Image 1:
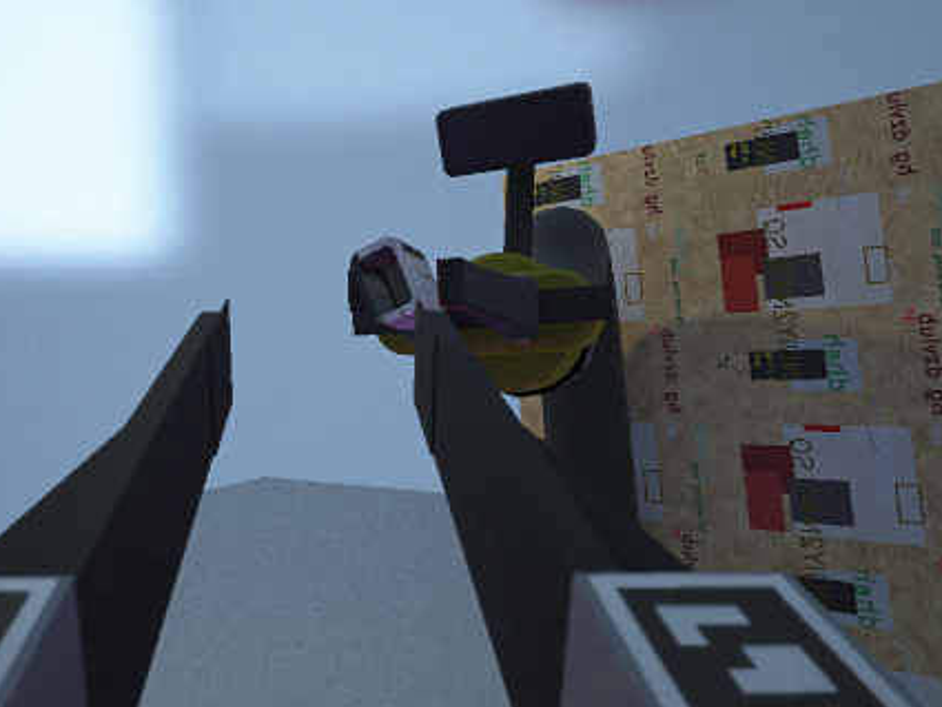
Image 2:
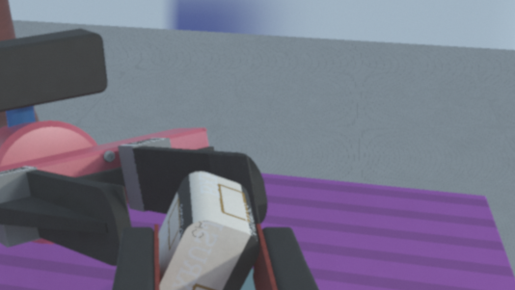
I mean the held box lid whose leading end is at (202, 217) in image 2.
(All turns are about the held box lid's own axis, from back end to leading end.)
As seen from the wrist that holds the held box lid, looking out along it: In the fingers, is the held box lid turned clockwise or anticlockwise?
Clockwise

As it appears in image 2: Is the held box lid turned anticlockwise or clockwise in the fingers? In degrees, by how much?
Clockwise, 21°

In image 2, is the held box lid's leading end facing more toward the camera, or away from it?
Away

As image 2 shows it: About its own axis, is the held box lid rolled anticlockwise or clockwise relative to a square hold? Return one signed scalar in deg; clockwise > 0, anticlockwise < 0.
21
